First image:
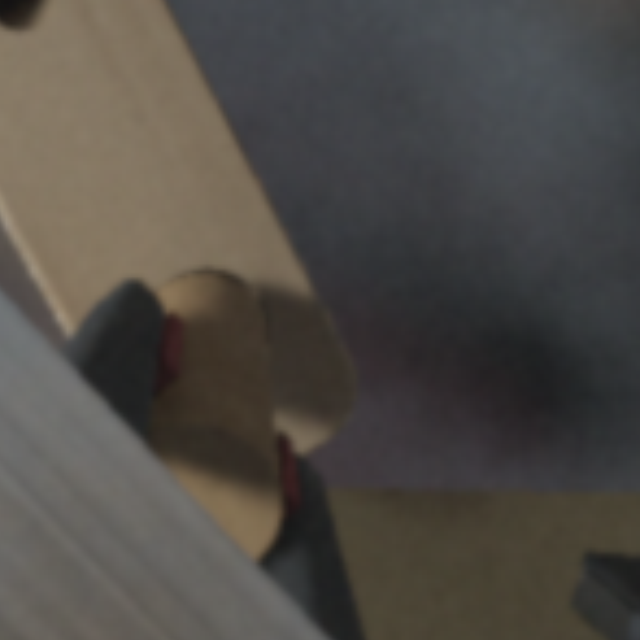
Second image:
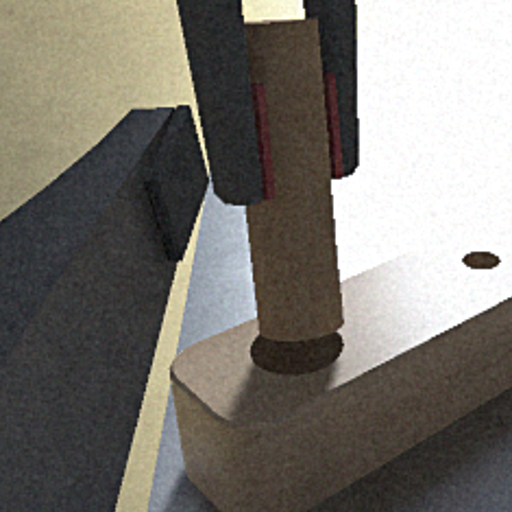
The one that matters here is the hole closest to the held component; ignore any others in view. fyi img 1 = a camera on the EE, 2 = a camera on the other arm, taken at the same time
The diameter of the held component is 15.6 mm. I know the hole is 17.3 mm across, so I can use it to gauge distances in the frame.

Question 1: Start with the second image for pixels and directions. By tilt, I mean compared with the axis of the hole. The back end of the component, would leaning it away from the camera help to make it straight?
No
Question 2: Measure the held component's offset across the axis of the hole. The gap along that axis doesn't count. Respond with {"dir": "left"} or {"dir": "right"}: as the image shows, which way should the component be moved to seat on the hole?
{"dir": "left"}
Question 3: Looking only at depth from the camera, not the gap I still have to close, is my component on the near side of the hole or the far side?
It's on the far side.
